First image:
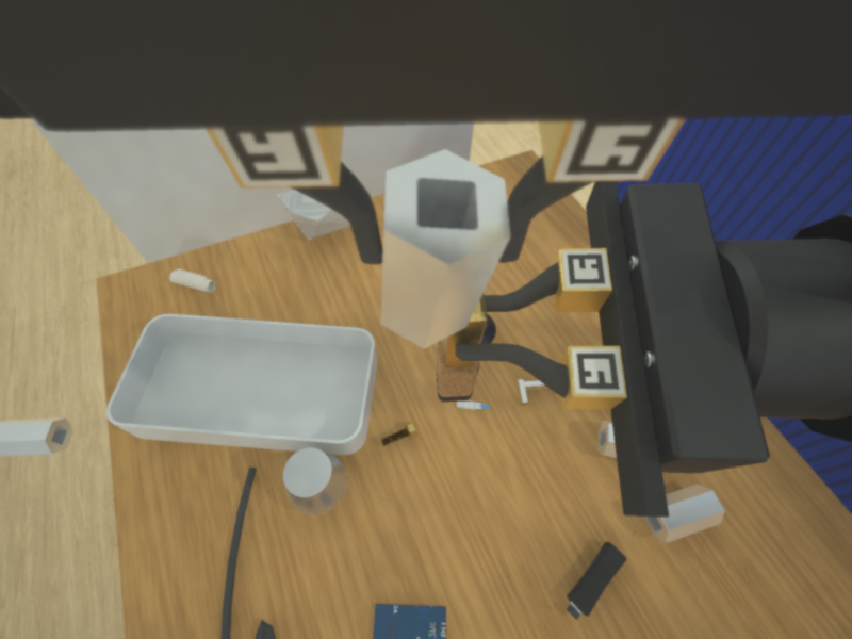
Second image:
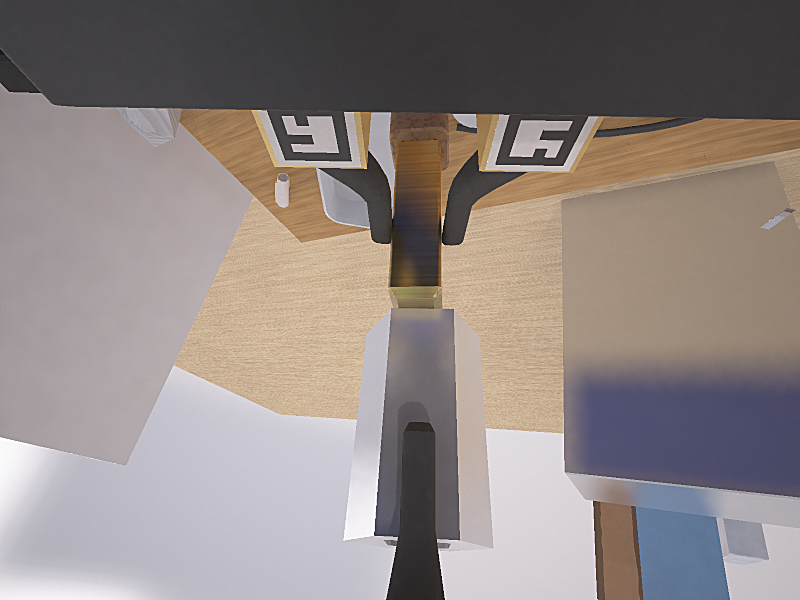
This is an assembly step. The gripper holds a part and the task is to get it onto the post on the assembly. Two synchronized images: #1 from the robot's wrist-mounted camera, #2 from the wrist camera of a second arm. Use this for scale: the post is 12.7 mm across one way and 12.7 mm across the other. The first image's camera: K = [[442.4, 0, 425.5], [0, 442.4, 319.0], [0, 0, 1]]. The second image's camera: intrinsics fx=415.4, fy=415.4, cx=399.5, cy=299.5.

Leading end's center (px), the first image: (423, 303)
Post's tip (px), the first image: (466, 301)
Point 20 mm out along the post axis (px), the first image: (470, 269)
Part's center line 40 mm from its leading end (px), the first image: (441, 229)
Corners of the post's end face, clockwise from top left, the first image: (448, 287), (480, 285), (484, 314), (451, 317)
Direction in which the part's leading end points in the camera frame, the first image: [-0.11, 0.40, 0.91]
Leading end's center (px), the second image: (422, 334)
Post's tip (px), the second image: (416, 306)
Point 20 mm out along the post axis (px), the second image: (413, 386)
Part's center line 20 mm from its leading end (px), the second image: (420, 405)
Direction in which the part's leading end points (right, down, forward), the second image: [0.05, -0.82, 0.57]
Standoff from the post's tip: 2 mm
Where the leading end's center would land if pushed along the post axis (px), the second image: (422, 328)
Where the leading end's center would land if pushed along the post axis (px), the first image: (423, 306)
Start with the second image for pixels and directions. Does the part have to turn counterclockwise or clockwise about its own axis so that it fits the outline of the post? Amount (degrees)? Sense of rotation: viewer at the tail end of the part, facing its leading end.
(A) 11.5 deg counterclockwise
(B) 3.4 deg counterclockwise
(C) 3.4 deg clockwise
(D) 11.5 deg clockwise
B
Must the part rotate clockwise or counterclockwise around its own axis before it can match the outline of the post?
Counterclockwise
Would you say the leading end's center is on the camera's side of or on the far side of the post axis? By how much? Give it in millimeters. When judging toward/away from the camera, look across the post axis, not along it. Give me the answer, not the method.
Far side, 14 mm
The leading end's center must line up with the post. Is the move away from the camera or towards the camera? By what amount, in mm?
Towards, 14 mm
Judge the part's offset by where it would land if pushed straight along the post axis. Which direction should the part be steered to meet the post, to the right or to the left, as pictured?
It should be steered to the left.
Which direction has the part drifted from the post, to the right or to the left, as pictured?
It has drifted to the right.
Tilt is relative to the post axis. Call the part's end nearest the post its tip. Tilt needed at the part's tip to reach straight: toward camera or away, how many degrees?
Toward, 7.2°
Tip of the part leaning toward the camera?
No
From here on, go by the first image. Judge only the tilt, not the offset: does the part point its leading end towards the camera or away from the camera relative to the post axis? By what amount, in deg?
Towards, 0.7 deg
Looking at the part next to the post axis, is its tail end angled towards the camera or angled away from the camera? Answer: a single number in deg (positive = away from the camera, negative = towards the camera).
+0.7
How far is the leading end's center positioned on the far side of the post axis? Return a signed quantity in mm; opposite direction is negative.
-2
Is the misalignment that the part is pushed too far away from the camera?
No
